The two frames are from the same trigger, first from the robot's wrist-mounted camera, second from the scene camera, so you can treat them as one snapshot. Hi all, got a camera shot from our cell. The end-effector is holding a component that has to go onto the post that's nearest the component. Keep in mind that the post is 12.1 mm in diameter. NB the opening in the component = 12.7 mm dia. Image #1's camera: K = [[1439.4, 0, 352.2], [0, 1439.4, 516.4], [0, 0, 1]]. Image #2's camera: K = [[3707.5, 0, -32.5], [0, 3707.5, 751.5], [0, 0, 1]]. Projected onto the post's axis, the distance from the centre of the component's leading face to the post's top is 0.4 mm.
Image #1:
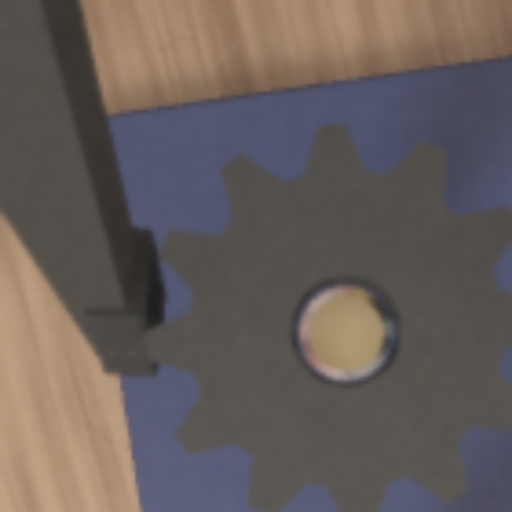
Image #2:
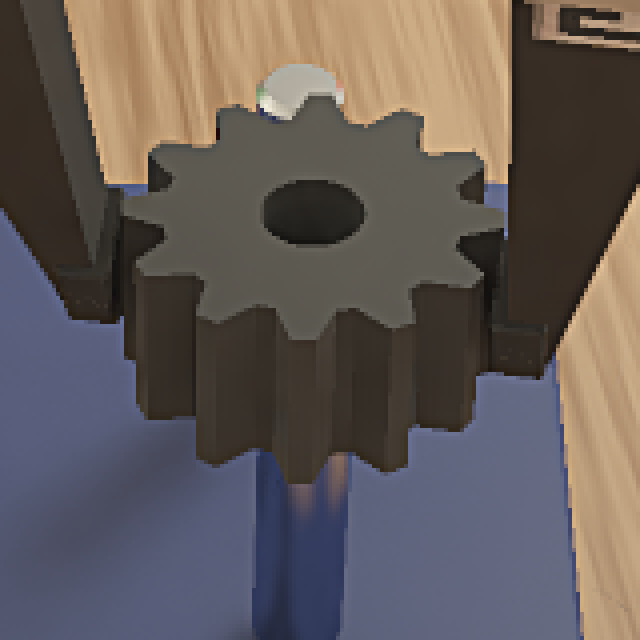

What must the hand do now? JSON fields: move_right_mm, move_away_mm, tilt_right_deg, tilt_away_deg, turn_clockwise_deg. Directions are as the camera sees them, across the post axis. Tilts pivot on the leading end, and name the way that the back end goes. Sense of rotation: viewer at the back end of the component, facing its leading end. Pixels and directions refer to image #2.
{"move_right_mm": 0.0, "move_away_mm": 0.1, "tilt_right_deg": 1, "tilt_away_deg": 0, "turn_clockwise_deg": 0}
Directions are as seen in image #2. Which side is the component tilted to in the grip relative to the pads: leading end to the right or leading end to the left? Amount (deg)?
1° right
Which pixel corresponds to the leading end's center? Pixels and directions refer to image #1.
(345, 332)
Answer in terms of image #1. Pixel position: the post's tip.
(346, 333)
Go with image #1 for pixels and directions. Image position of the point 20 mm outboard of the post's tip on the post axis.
(344, 331)
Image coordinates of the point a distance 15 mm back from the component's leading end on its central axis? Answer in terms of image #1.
(346, 331)
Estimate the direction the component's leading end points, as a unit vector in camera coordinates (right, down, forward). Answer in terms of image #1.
[-0.01, -0.12, 0.99]
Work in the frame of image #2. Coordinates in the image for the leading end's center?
(308, 357)
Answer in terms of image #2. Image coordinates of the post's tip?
(308, 359)
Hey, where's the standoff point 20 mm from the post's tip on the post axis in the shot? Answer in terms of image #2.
(313, 236)
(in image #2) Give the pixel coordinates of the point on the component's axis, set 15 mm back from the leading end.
(311, 265)
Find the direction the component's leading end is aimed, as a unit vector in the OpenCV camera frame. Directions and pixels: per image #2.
[0.05, 0.67, 0.74]
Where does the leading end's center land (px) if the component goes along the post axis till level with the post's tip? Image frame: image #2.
(308, 359)
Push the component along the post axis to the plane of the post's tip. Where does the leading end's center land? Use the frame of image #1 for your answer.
(346, 332)
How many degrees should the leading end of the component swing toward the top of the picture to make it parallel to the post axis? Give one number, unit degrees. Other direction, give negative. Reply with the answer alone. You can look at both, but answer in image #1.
0
